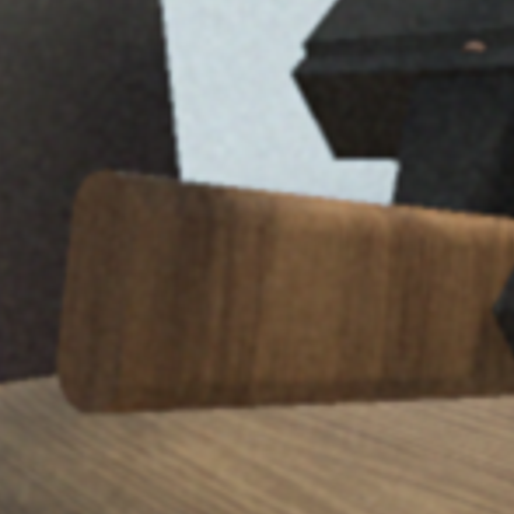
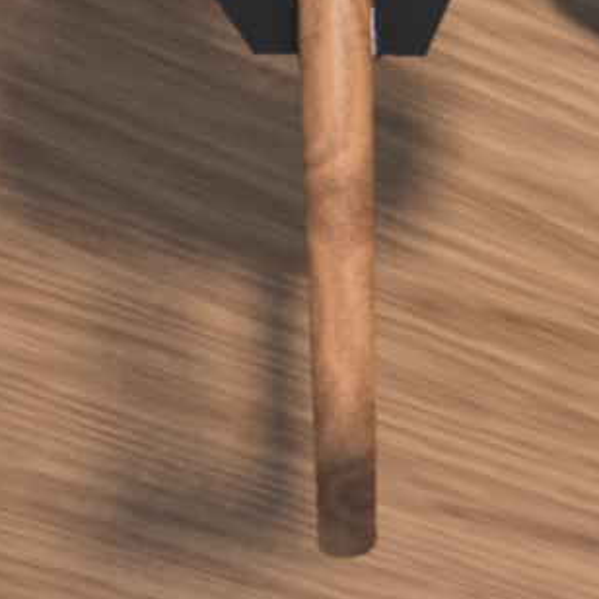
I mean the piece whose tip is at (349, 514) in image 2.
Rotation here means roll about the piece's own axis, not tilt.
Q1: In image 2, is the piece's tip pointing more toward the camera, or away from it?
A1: Away
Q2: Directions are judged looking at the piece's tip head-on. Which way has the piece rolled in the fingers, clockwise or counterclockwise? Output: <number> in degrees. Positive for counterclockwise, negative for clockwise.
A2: -4
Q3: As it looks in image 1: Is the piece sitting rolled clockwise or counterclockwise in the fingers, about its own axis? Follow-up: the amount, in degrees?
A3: 4° clockwise
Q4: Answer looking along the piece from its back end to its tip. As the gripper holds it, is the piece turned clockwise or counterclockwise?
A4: Counterclockwise
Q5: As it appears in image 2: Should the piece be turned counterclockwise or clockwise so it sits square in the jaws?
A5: Clockwise
